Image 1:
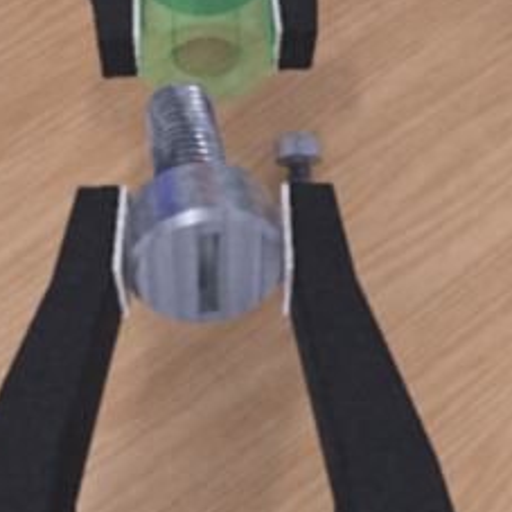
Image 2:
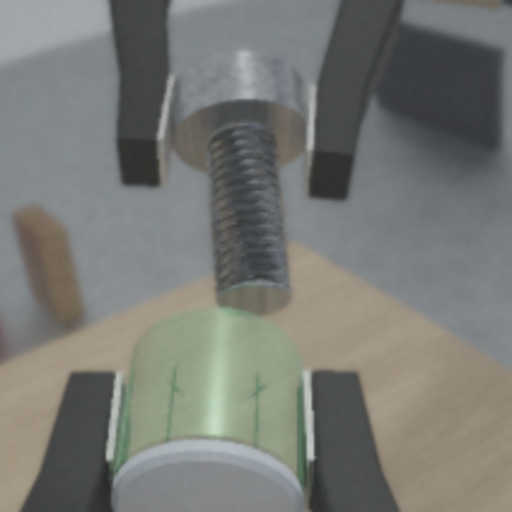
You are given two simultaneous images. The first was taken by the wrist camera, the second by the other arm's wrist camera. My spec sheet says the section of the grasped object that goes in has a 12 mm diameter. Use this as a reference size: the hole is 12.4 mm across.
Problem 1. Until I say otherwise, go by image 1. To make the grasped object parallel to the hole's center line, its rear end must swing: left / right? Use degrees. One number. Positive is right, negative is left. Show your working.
Tip at (179, 109)
30 mm back along its center line: (199, 223)
If it were straight, that would be at (182, 267)
The difference has a component of 19.6 px right
At about 6.52 px/mm, that's 19.6 / 6.52 = 3.0 mm
Its rear end leans asin(3.0 / 30) = 6° that way, so its tip points left
Answer: -6

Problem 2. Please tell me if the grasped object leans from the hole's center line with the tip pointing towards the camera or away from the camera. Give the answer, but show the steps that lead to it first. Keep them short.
If it were straight, the grasped object would be seen about 56° from end-on
It's seen about 35° from end-on
Its rear end leans 56 - 35 = 21° towards the camera, so its tip points away from the camera
Answer: away

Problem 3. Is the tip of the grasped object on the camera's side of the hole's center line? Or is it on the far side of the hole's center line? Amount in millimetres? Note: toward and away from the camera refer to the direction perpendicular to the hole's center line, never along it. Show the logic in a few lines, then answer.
Image 1: tip at (179, 109), hole at (207, 65)
Image 2: tip at (254, 302), hole at (216, 368)
Let g be the gap along the axis, d the offset away from image 1's camera, and s the offset to the right in image 1
s ≈ -5.1 mm
In image 1 it looks 7.3 mm out along the axis: 0.8 g + 0.6 d + 0.01 s = 7.3
In image 2 it looks 10.4 mm out along the axis: 0.74 g - 0.67 d - 0.05 s = 10.4
Solving: g = 11.2 mm, d = -2.7 mm
Answer: camera's side, 2.7 mm
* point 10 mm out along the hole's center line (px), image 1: (208, 110)
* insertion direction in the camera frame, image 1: [-0.06, -0.92, 0.40]
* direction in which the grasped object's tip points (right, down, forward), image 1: [-0.17, -0.70, 0.69]
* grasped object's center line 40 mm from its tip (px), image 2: (237, 91)
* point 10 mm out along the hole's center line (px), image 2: (220, 319)
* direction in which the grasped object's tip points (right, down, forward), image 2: [0.07, 0.96, -0.27]
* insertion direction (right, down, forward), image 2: [-0.03, 0.80, -0.60]
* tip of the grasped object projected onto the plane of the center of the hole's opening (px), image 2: (252, 356)
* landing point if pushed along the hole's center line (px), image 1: (178, 57)

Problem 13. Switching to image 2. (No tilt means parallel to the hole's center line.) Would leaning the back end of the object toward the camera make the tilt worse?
Yes

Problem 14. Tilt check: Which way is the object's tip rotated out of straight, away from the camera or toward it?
The tip is rotated 21° away from the camera.

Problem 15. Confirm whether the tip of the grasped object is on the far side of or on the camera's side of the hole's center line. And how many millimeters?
camera's side, 2.9 mm

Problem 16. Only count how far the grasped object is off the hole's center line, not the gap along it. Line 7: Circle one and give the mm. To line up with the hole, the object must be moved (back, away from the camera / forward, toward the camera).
Back, away from the camera, 2.9 mm
